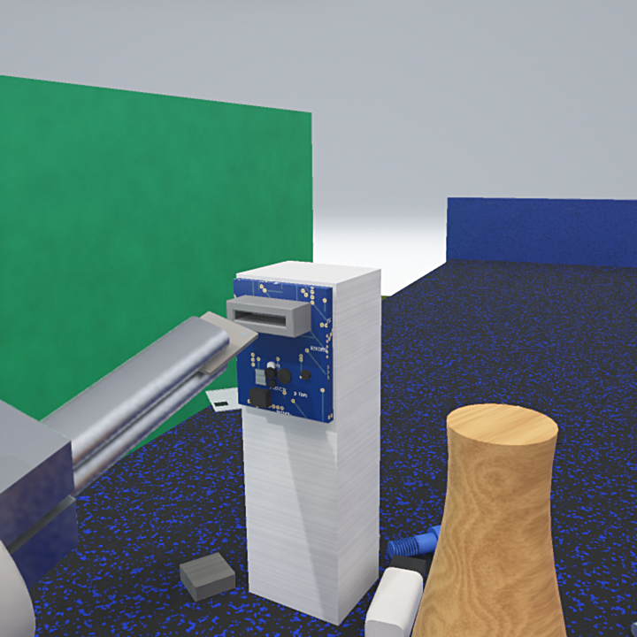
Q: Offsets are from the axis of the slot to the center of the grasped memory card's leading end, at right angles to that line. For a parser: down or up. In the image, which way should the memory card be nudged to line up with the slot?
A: down
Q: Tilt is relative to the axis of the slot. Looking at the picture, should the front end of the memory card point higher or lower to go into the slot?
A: lower
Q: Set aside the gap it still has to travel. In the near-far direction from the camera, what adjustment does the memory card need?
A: Move it nearer the camera.
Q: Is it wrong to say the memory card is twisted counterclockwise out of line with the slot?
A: Yes
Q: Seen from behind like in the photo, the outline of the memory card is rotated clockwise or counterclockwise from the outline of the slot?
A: clockwise
